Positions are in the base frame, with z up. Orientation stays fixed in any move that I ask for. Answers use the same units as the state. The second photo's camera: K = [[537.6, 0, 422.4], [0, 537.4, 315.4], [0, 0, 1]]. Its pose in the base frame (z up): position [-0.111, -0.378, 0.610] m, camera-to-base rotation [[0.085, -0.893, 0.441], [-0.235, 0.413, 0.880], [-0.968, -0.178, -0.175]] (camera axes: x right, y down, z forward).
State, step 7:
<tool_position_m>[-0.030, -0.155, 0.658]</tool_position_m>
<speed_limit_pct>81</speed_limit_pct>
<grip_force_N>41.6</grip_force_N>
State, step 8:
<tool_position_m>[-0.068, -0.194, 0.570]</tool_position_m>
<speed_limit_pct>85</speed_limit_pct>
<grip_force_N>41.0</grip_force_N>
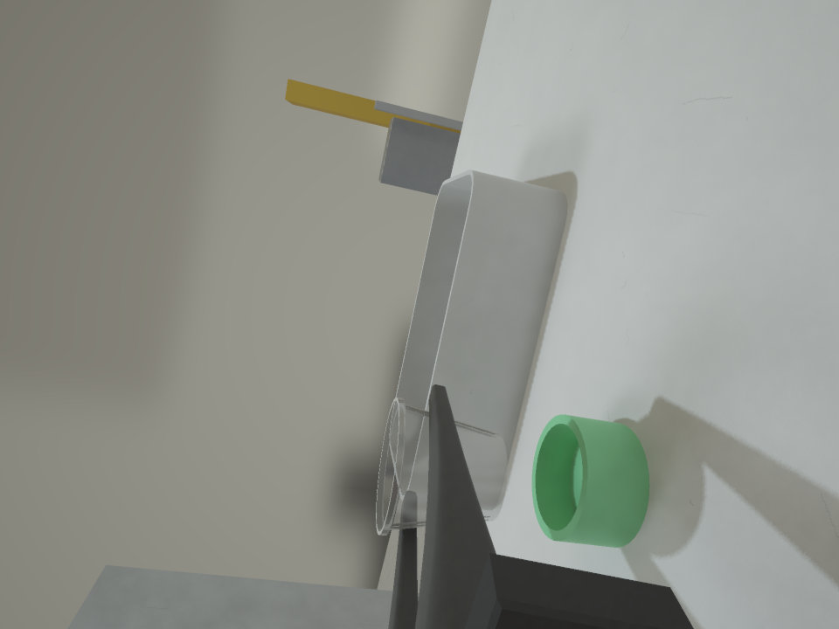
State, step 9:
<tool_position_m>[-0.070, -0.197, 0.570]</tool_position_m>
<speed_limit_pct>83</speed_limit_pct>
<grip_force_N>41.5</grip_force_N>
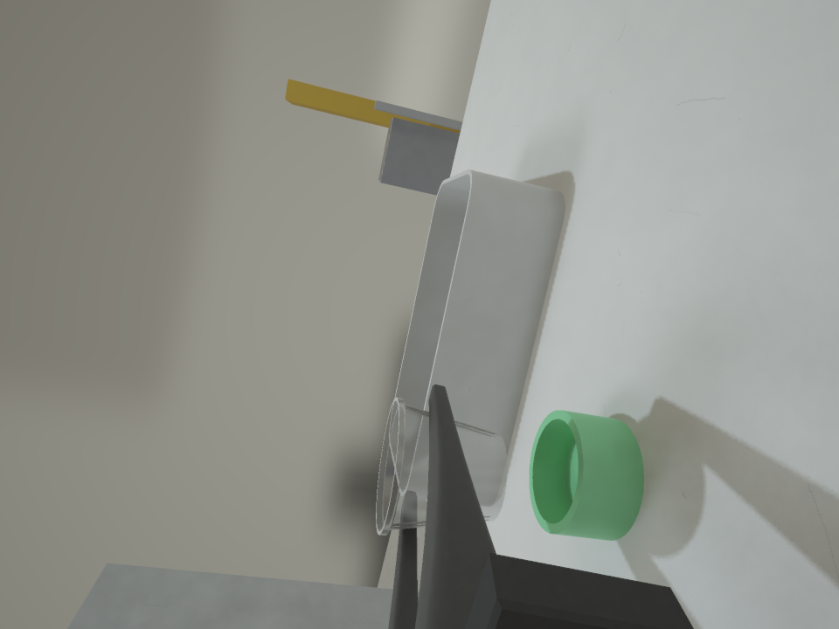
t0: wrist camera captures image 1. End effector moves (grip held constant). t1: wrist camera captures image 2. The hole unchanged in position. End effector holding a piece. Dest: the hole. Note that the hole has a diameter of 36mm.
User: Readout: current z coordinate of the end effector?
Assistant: 0.570 m

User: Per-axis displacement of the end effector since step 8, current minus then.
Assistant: [-0.002, -0.003, 0.000]
